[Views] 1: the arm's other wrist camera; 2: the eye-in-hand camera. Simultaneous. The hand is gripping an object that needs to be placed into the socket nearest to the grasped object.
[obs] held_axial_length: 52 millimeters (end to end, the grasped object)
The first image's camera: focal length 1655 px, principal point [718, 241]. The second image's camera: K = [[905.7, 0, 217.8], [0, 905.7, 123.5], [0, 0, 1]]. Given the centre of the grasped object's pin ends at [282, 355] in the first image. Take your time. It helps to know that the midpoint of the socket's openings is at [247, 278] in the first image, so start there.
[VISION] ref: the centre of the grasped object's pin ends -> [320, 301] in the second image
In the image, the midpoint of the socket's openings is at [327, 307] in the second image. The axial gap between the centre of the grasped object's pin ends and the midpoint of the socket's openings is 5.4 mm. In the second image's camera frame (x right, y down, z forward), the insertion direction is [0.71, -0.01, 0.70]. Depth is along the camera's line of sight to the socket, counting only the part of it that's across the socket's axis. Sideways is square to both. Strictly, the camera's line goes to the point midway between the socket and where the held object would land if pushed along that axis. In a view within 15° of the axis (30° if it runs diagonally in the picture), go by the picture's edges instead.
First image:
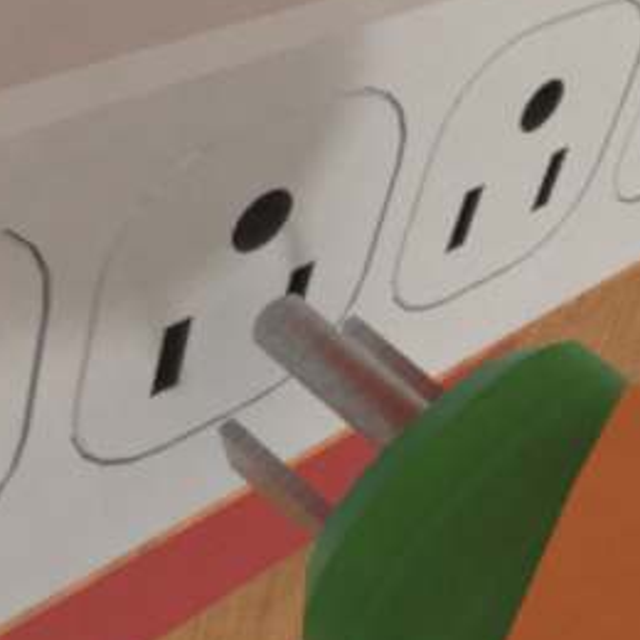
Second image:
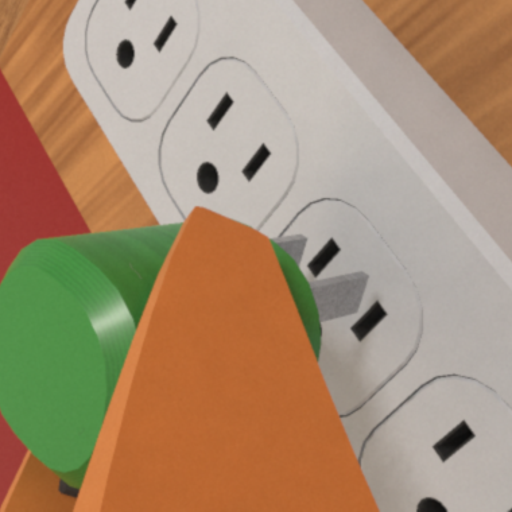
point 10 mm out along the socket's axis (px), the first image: [337, 354]
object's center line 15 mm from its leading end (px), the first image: [419, 473]
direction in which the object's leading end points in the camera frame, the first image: [-0.77, -0.57, 0.30]
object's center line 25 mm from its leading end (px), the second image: [206, 327]
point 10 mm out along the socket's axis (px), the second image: [287, 317]
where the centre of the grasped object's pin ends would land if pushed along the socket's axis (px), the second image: [341, 296]
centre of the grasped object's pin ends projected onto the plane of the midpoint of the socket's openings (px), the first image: [235, 315]

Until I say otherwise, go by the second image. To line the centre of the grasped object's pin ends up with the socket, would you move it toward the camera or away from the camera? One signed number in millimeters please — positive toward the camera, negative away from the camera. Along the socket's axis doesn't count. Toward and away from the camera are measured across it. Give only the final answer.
-3.5

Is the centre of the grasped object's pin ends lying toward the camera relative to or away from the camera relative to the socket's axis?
toward

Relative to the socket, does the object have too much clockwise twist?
No.

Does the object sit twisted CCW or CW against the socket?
It sits twisted 24° CCW.

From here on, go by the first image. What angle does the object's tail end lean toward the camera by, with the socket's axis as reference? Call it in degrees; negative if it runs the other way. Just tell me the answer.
0

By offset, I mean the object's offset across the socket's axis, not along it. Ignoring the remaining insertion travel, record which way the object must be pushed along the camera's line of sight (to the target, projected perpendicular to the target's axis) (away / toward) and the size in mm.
Toward, 2.5 mm

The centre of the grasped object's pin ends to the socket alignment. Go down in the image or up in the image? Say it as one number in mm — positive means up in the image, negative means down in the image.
2.7

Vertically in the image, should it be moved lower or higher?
Higher
